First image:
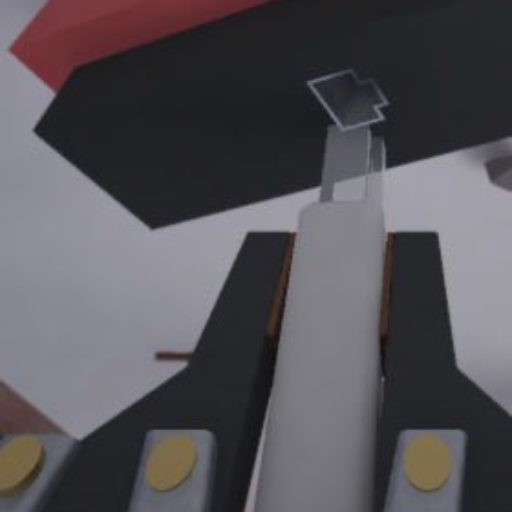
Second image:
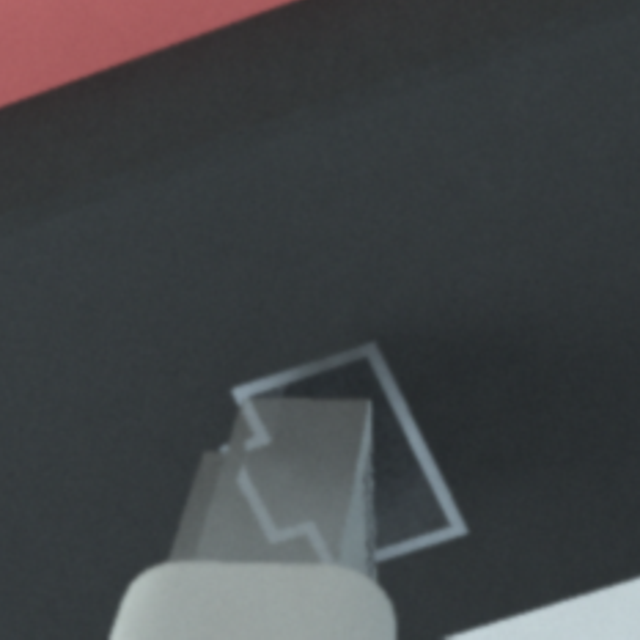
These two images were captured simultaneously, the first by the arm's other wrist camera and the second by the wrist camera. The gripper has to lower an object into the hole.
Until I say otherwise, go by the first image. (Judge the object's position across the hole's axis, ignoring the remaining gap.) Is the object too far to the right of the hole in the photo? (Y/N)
Y

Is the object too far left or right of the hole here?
right

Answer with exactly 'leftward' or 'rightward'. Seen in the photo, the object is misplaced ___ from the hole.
rightward

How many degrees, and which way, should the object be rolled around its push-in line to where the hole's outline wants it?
22° counterclockwise.

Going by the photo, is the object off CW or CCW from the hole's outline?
It's off 22° CW.

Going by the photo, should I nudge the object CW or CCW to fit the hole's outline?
Nudge it 22° CCW.

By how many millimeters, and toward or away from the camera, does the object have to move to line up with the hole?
3.2 mm toward the camera.
